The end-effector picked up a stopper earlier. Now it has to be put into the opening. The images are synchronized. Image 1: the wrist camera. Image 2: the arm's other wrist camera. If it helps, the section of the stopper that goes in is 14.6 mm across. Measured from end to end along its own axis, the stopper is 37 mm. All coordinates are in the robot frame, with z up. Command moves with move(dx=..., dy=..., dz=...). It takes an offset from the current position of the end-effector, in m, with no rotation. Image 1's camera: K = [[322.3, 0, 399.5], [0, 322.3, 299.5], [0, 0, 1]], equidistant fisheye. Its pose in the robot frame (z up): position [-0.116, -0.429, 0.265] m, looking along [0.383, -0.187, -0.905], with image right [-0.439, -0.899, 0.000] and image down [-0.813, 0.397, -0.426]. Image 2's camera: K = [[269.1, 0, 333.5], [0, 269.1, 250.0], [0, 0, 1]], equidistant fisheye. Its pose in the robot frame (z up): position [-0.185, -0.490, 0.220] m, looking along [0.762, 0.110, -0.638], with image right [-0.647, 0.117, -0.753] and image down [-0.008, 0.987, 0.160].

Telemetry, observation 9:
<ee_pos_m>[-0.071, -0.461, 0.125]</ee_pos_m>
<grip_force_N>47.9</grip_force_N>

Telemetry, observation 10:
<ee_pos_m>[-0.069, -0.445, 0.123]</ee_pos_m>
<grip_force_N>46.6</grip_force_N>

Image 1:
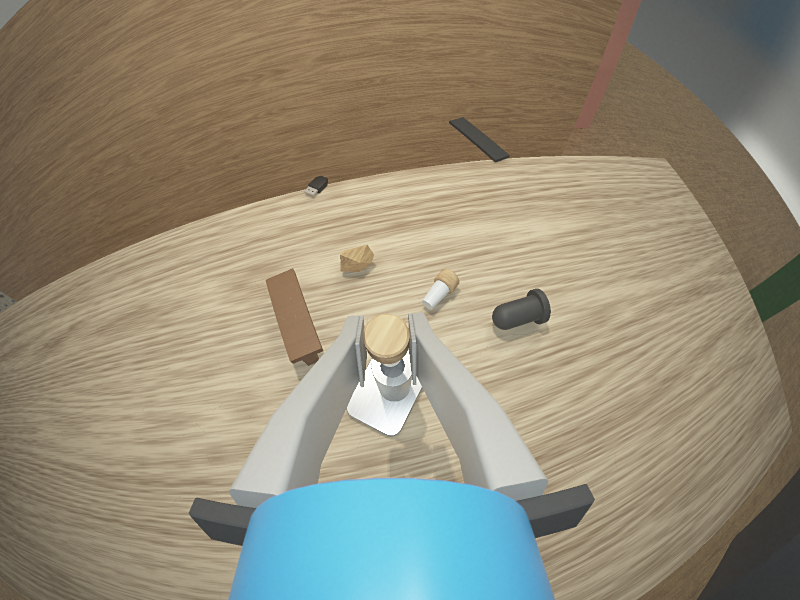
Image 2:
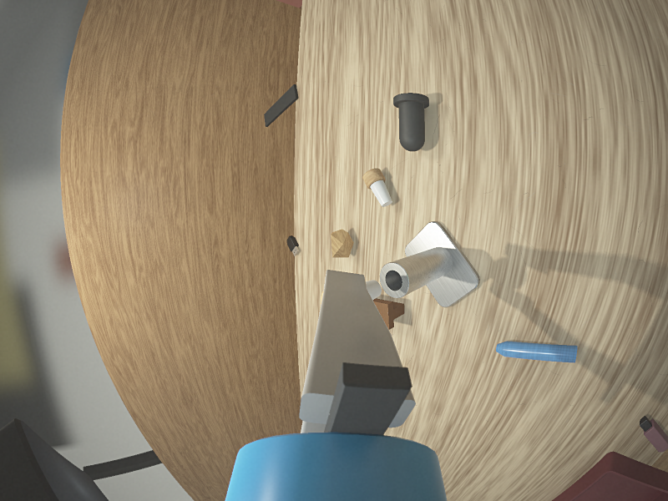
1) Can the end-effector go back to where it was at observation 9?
move(dx=-0.002, dy=-0.016, dz=0.002)
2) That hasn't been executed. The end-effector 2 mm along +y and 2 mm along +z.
move(dx=0.000, dy=0.002, dz=0.002)
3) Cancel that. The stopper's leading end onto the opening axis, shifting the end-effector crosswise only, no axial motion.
move(dx=-0.001, dy=0.000, dz=0.000)
